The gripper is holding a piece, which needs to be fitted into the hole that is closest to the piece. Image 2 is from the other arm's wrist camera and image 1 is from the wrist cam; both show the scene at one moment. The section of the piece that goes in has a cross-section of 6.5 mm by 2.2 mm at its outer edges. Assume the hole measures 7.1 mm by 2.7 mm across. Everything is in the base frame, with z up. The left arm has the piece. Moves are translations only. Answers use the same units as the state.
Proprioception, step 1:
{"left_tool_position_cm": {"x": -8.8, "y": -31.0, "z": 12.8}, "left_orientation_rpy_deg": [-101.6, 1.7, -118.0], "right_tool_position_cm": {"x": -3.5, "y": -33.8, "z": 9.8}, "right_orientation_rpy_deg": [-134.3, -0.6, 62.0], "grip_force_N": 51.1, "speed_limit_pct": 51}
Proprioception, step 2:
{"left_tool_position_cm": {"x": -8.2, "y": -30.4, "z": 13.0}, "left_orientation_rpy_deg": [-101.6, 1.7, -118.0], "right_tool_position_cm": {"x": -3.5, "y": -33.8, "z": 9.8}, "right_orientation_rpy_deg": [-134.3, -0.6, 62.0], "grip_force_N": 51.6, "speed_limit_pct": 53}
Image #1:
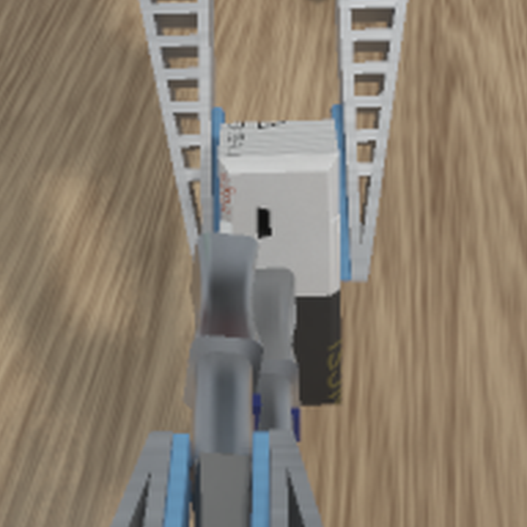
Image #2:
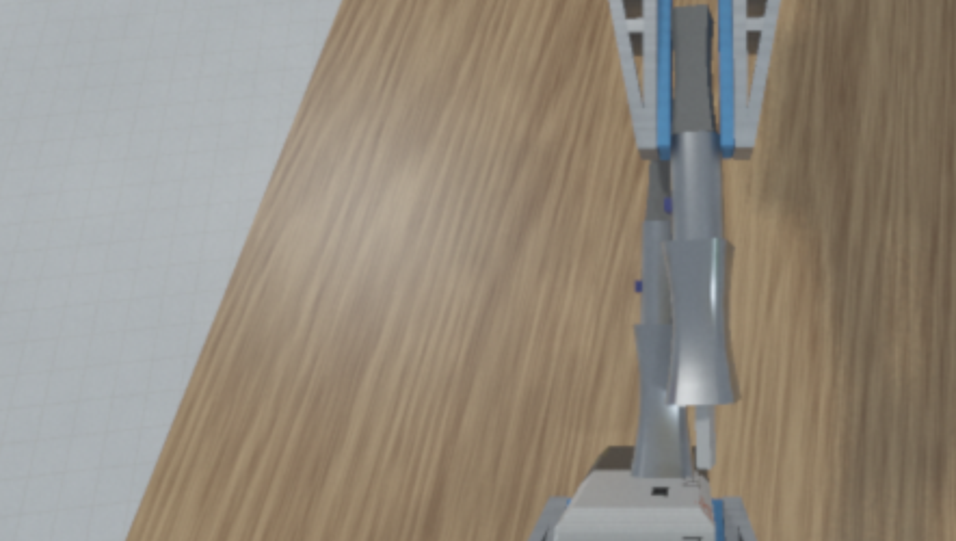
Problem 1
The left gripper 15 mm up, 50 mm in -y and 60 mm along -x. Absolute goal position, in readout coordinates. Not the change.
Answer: {"x": -14.2, "y": -35.4, "z": 14.5}
